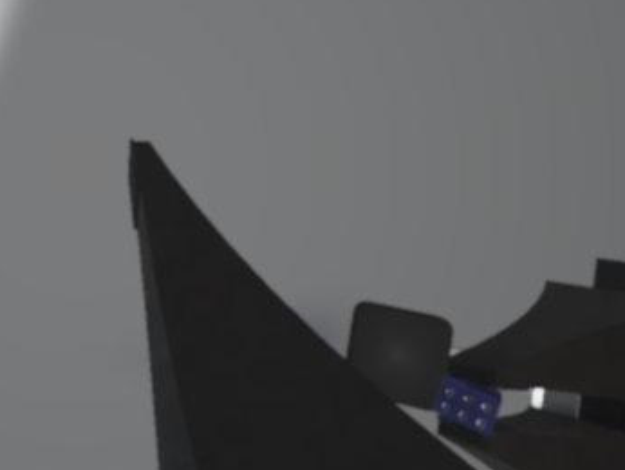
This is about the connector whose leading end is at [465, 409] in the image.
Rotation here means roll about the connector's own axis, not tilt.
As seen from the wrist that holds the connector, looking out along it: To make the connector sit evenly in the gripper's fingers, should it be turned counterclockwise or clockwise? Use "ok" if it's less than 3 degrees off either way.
Clockwise
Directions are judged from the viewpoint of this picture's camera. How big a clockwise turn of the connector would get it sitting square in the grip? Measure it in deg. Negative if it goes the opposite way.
-9
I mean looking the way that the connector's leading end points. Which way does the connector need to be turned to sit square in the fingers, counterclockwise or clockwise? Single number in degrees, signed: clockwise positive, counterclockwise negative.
9
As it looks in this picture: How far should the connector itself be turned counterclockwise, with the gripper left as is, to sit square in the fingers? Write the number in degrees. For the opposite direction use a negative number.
9
